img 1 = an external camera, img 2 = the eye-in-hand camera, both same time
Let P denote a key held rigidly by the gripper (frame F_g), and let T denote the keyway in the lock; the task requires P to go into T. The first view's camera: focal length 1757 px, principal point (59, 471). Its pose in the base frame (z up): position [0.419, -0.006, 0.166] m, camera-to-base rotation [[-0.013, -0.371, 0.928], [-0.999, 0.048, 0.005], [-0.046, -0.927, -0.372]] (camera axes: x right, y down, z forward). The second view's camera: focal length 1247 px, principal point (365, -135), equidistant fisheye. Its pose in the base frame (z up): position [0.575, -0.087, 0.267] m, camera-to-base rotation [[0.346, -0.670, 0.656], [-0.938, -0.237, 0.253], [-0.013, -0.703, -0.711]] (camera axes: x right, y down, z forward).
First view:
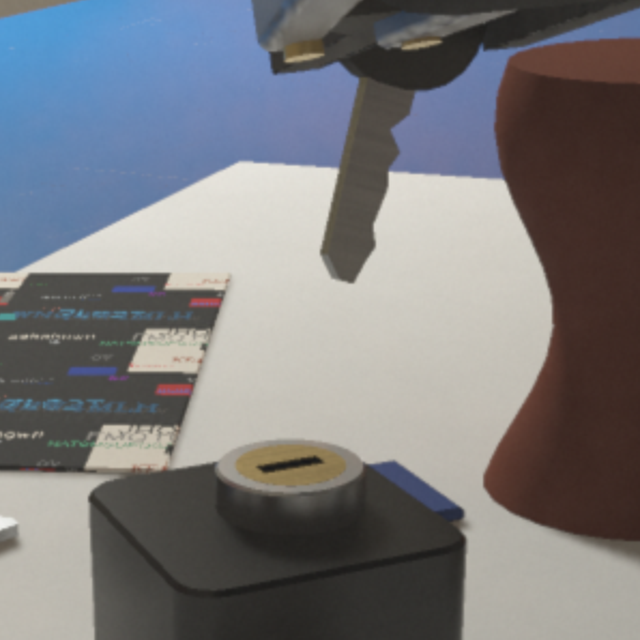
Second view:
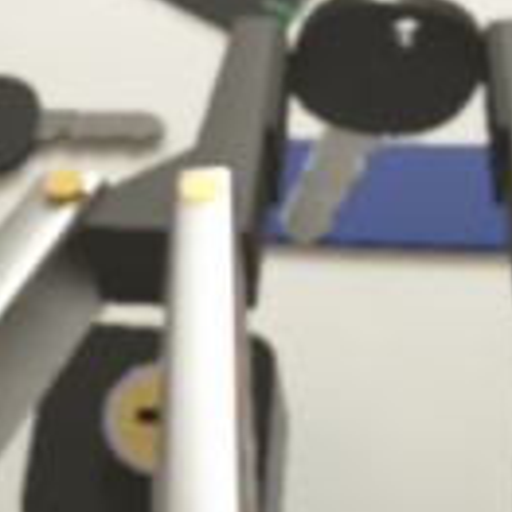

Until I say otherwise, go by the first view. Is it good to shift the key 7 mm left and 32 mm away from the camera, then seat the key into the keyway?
Not yet. That move goes the wrong way. Tilt the key's top 12° left and 18° toward the camera, pivoting on its leading end. Shift the key 7 mm left and 32 mm toward the camera. Then guide it straight in.
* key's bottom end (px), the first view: (342, 281)
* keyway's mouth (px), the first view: (290, 464)
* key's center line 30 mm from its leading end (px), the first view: (392, 64)
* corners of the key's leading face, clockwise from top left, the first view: (331, 279), (339, 280), (354, 283), (346, 282)
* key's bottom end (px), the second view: (300, 237)
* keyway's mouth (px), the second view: (163, 417)
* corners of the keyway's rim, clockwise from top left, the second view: (137, 406), (191, 410), (189, 427), (134, 423)
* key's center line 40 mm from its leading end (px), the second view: (389, 60)
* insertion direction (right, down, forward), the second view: [0.01, 0.70, 0.71]
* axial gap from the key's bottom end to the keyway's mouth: 15 mm
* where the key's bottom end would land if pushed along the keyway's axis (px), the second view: (305, 279)
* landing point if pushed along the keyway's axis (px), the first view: (341, 382)
